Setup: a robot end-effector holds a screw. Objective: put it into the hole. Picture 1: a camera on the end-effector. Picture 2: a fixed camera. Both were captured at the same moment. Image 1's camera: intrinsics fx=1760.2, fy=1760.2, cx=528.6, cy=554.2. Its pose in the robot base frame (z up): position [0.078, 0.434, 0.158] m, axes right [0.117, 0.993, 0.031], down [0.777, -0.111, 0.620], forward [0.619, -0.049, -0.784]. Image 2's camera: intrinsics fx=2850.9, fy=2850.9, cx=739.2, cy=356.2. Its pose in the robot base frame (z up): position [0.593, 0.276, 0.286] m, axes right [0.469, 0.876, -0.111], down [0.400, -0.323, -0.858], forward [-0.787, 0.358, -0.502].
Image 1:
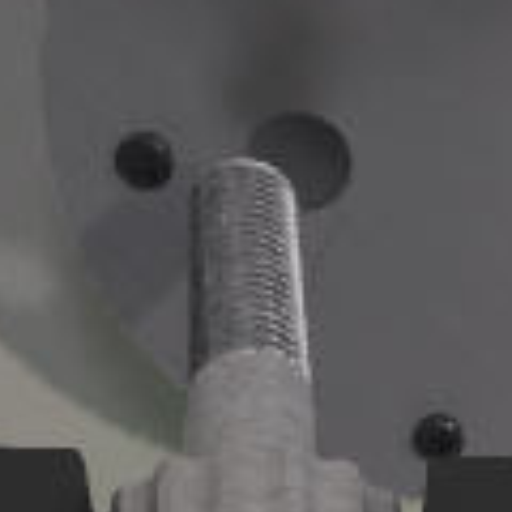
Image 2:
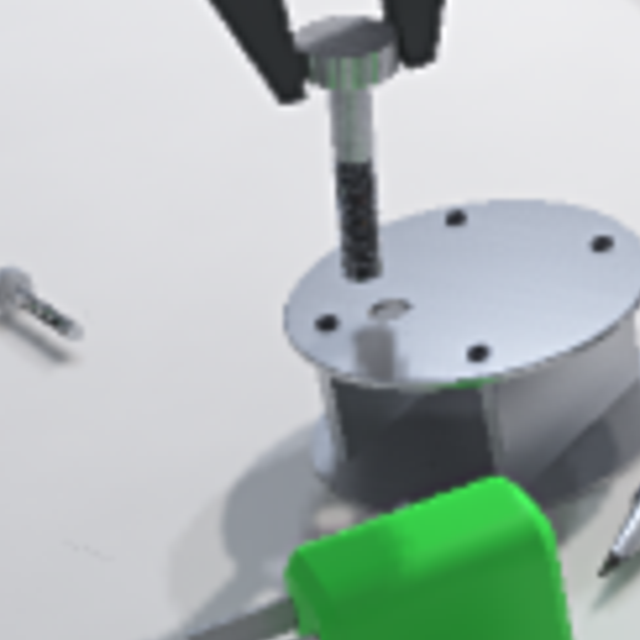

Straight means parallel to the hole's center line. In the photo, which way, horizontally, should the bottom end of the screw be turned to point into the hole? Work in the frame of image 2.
Right
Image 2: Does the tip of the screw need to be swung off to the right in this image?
Yes.
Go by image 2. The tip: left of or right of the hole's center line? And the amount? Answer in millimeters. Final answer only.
left, 3.4 mm
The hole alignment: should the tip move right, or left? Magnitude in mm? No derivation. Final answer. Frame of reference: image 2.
right, 3.4 mm
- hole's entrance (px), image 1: [298, 162]
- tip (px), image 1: [244, 204]
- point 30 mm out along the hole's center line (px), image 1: [265, 370]
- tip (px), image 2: [362, 273]
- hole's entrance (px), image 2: [388, 310]
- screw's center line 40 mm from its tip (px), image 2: [348, 77]
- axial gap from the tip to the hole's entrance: 8.6 mm
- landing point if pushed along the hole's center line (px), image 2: [370, 313]
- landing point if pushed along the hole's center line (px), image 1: [254, 152]
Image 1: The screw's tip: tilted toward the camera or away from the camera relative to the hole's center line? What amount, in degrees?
toward, 0.9°
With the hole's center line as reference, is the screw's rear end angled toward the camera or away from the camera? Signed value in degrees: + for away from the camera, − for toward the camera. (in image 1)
0.9
